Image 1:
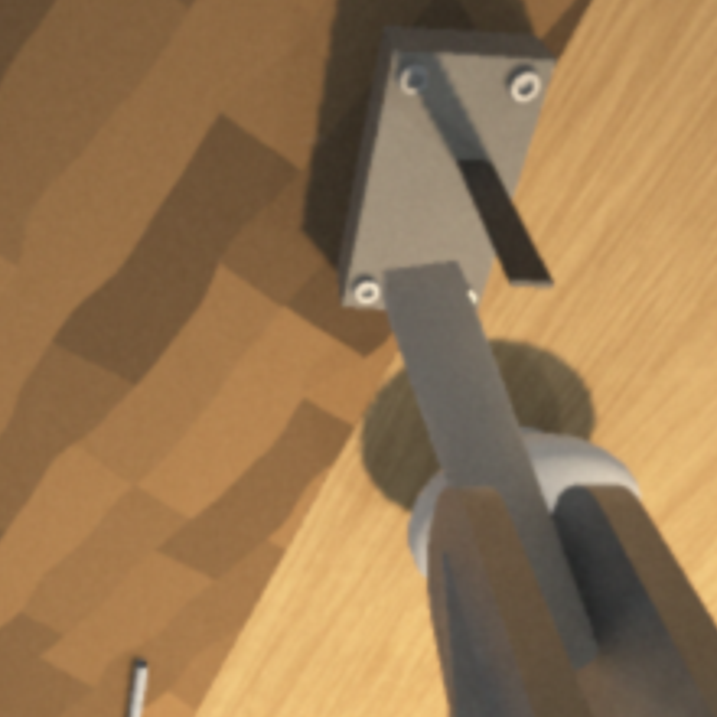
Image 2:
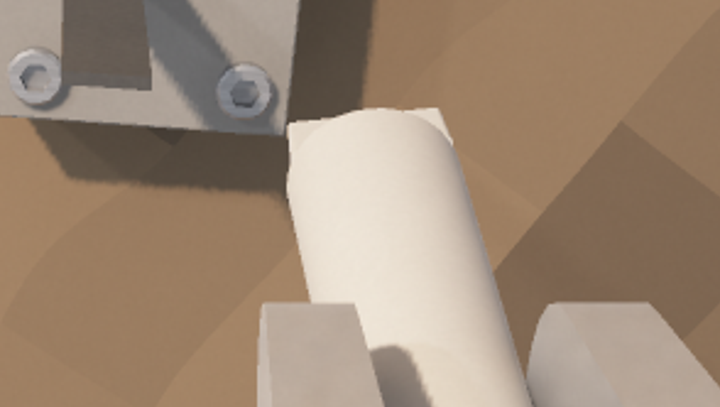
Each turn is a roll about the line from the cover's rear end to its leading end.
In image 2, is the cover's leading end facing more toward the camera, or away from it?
Away

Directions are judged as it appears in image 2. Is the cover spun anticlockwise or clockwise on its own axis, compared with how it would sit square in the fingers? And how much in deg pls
Anticlockwise, 6°

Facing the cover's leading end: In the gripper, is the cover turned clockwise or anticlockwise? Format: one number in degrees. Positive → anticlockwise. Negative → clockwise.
-6
